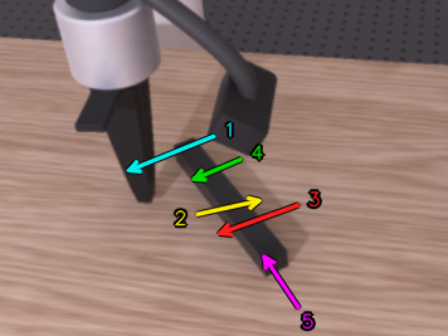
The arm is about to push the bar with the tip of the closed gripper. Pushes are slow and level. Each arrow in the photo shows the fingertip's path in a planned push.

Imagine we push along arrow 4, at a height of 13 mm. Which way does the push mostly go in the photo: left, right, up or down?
left

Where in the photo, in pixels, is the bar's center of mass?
[226, 201]

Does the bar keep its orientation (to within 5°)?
No
